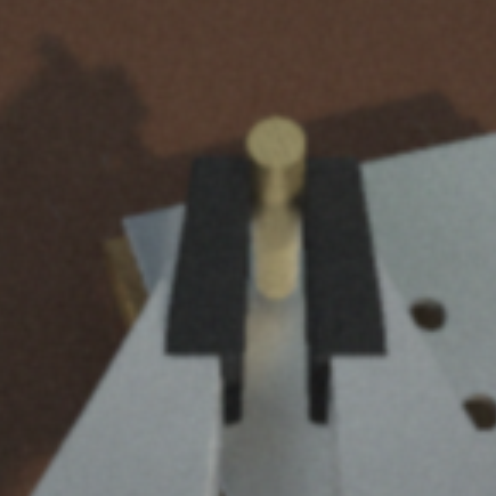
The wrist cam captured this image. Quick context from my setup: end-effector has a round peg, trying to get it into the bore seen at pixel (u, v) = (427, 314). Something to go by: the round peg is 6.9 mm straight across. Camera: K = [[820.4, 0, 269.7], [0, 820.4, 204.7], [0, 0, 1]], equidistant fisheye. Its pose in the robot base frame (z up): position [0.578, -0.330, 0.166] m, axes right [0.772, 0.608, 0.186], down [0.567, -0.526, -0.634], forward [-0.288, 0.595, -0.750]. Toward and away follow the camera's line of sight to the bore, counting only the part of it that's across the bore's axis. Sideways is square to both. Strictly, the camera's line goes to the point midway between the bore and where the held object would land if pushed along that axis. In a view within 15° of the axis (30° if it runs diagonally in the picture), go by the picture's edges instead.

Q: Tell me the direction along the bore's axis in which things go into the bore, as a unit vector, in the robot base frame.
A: [0.04, 0.06, -1.00]

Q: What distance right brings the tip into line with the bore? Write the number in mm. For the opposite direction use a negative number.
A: 26.5

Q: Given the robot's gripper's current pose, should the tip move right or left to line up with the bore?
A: right

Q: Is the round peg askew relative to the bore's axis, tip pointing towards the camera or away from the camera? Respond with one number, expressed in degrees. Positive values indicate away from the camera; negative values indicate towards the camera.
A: 13

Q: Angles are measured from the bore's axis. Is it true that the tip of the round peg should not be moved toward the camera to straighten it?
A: No

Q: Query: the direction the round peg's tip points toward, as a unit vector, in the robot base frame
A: [0.01, 0.29, -0.96]

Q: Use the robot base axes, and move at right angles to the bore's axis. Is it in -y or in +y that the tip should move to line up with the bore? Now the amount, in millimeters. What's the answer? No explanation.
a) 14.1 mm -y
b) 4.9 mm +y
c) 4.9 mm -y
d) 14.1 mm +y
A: d
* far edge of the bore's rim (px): [432, 298]
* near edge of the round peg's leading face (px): [268, 297]
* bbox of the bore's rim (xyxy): [408, 296, 447, 331]
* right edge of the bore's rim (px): [446, 321]
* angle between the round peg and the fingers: 61°
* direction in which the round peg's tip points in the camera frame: [0.00, 0.46, 0.89]
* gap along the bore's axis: 2.8 mm
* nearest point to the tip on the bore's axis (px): [432, 305]
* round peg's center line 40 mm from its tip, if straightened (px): [314, 111]
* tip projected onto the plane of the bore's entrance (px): [273, 288]
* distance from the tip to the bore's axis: 27.2 mm
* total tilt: 14°
